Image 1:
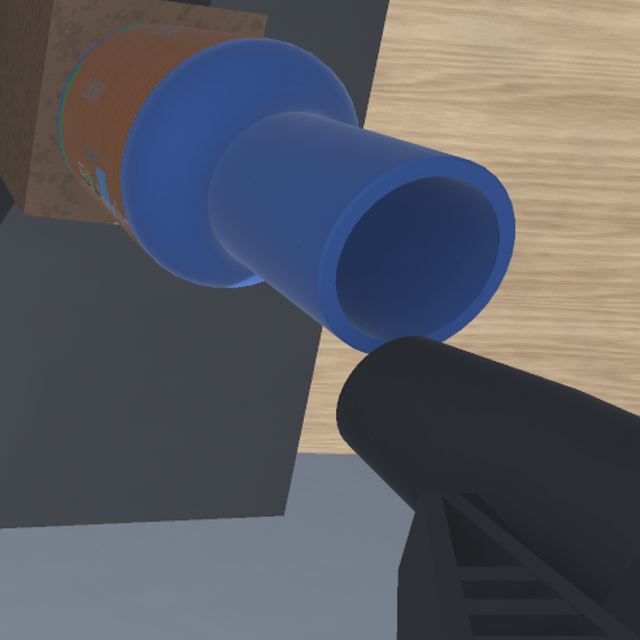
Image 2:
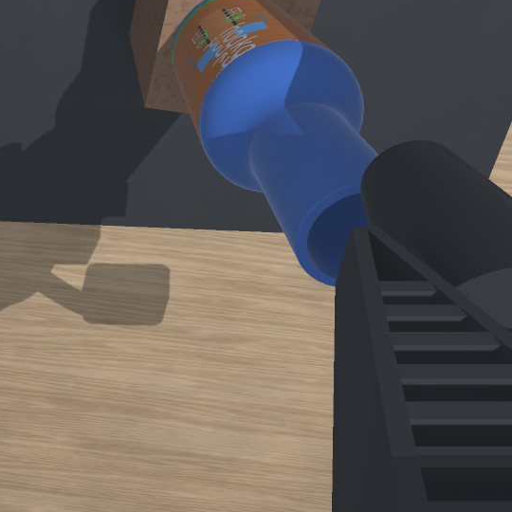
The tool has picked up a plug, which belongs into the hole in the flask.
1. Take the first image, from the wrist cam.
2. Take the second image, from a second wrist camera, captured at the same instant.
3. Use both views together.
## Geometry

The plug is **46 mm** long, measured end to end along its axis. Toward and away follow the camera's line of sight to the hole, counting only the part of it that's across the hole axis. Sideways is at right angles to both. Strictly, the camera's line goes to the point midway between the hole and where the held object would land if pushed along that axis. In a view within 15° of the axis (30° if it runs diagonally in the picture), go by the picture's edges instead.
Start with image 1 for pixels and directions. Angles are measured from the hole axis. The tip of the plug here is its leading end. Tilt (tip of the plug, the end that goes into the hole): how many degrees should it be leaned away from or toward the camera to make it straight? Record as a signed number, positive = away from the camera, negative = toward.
6°

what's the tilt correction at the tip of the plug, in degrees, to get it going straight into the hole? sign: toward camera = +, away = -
-6°

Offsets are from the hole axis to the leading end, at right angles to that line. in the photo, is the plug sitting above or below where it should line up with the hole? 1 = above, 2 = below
2

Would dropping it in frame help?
No

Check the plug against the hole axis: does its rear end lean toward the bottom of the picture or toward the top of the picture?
up

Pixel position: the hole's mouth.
(417, 262)

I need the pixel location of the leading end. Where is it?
(394, 397)

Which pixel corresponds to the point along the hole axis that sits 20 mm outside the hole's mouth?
(509, 310)

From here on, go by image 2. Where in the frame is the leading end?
(410, 182)

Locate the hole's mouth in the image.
(361, 237)

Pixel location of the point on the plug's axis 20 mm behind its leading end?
(446, 237)

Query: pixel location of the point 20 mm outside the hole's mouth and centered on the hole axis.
(401, 294)

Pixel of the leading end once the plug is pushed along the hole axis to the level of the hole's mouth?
(396, 167)

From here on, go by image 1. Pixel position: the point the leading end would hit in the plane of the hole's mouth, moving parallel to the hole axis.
(371, 378)
